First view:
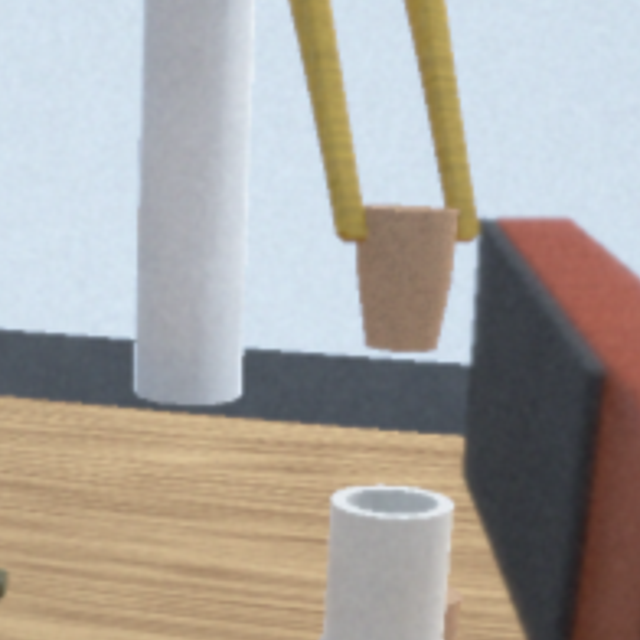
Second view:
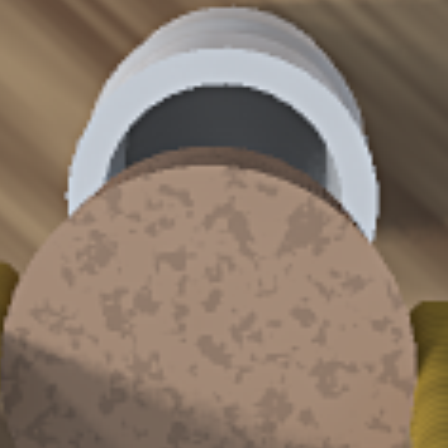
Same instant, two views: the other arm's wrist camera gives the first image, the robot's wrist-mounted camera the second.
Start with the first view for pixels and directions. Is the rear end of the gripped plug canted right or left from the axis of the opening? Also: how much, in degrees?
0 degrees
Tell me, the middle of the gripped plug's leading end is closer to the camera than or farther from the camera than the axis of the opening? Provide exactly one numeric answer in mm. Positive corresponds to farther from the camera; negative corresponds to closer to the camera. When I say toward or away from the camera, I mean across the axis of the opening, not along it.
0.0
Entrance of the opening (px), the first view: (392, 501)
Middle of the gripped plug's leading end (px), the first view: (401, 346)
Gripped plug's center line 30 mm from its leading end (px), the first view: (407, 215)
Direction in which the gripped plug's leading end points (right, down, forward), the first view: [-0.03, 0.99, 0.12]
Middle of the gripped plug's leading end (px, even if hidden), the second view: (216, 270)
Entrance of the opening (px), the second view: (222, 201)
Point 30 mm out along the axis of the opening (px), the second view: (217, 255)
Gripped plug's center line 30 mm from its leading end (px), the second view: (207, 364)
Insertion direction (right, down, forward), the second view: [0.03, -0.06, 1.00]
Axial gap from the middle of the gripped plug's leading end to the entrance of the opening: 36.3 mm
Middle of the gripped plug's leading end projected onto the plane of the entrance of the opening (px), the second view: (222, 202)
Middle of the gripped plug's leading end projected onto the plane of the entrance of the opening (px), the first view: (392, 501)
